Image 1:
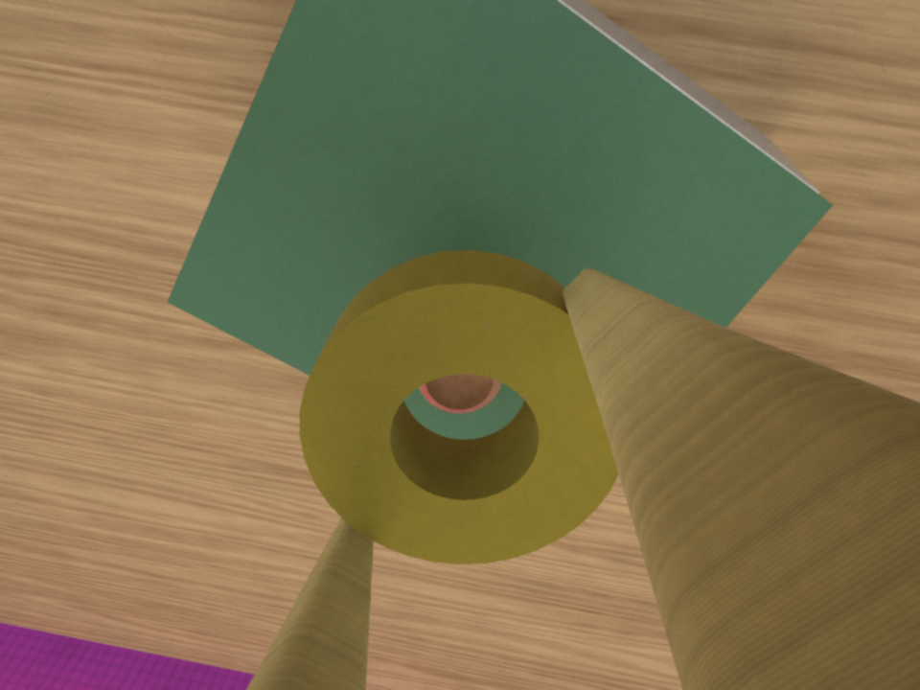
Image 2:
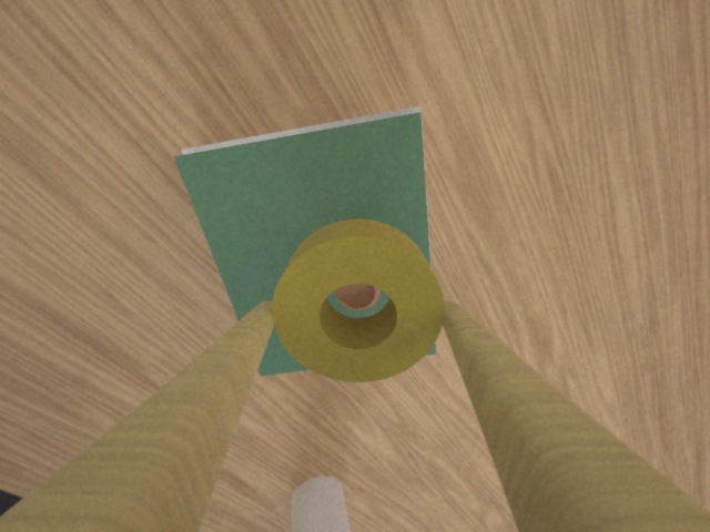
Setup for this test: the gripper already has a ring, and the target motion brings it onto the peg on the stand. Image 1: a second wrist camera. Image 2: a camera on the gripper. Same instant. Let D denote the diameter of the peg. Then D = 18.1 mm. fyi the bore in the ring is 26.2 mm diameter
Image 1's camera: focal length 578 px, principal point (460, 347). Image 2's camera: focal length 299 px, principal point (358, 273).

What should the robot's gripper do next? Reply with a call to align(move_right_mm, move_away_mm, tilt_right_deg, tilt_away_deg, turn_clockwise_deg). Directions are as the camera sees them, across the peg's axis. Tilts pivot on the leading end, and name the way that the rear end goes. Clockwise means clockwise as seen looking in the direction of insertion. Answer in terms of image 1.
align(-1.1, -1.2, 0, 0, 0)
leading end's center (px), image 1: (464, 386)
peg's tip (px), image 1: (459, 380)
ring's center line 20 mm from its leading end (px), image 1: (464, 440)
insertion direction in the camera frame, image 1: [0.01, -0.41, 0.91]
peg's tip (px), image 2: (357, 293)
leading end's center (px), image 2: (358, 290)
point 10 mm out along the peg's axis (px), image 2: (357, 306)
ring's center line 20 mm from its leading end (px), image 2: (358, 318)
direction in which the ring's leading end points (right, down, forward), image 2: [0.00, -0.42, 0.91]
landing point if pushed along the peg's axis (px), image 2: (358, 289)
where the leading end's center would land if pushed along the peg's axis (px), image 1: (464, 385)
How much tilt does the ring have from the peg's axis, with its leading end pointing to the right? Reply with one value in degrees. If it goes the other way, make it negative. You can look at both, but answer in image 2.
0
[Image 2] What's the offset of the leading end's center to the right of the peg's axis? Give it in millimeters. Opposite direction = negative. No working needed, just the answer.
0.3
